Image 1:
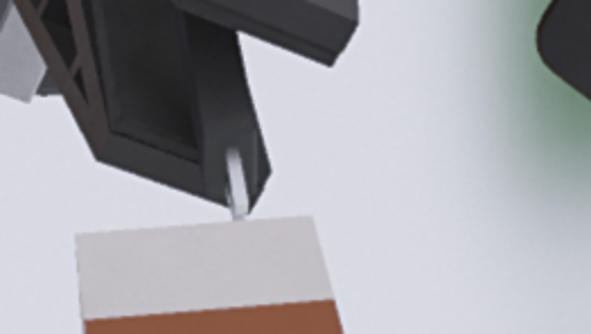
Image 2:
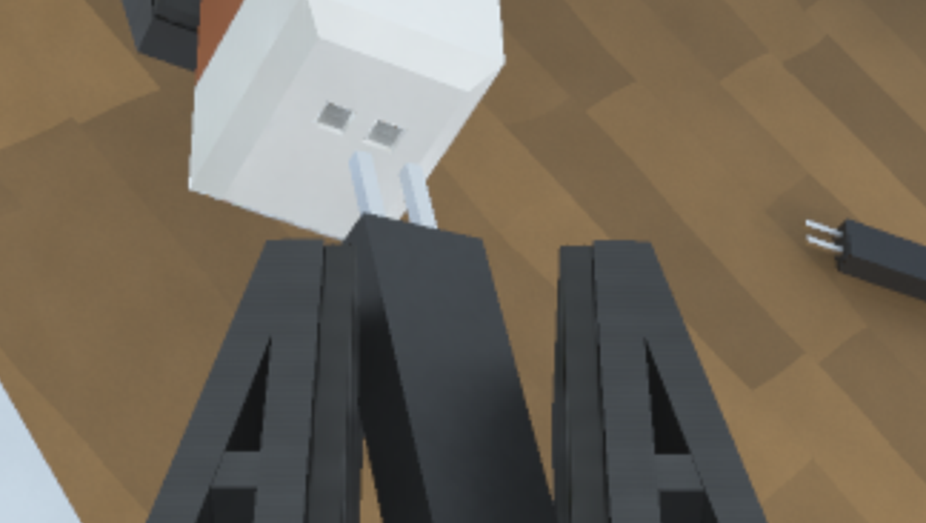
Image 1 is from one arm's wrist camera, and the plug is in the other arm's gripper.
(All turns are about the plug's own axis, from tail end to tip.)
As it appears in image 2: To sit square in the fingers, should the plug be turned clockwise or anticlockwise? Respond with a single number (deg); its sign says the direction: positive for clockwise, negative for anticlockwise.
-29
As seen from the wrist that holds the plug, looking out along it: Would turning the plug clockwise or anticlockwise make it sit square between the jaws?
Anticlockwise
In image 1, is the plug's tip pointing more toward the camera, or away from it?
Toward
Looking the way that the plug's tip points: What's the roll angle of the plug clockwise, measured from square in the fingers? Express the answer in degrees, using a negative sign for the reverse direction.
29
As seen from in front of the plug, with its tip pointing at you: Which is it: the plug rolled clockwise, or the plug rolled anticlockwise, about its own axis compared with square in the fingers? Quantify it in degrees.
Anticlockwise, 29 deg
